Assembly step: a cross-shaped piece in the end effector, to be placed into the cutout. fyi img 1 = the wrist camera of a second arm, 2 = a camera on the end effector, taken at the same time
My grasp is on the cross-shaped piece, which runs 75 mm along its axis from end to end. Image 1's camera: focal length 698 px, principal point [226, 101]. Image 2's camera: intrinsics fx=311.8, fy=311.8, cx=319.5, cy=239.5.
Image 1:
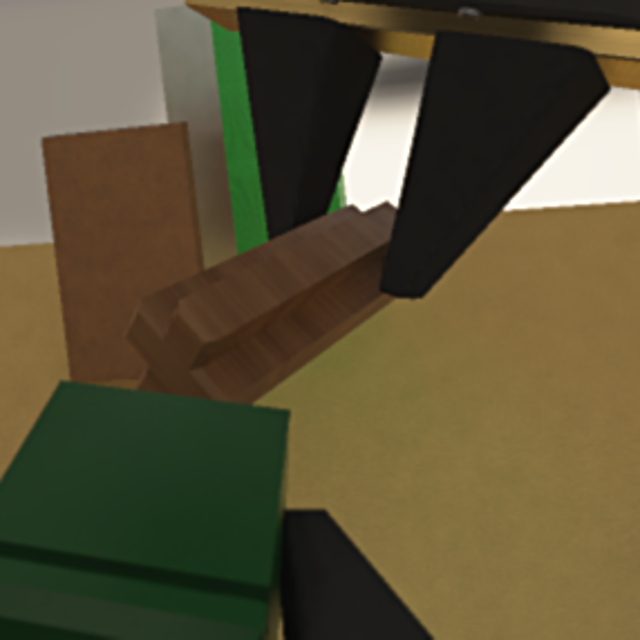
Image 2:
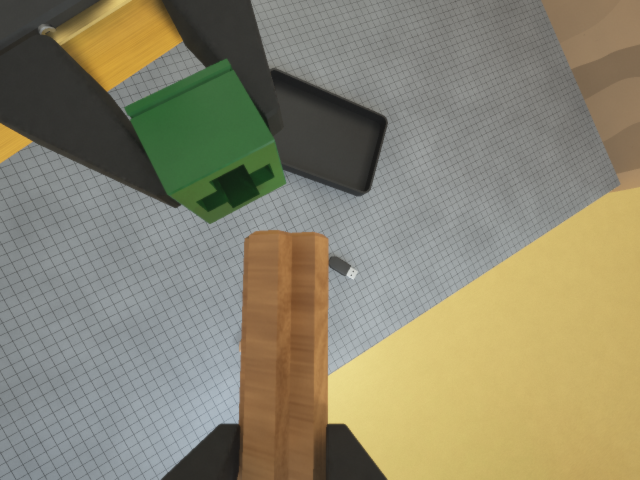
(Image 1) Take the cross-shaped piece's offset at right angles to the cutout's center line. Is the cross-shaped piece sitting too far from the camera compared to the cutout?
No
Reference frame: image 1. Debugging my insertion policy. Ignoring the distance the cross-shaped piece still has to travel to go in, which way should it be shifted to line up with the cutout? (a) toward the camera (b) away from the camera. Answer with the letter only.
b
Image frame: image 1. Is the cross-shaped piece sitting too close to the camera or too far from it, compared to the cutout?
Too close
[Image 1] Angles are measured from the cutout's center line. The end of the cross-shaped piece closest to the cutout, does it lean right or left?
It leans left.
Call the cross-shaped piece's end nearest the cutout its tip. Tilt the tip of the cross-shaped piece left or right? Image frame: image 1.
Right
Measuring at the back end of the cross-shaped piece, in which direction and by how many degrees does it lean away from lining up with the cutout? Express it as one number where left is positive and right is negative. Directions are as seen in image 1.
-30°
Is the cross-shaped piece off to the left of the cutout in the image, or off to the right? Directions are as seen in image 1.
It's off to the left.
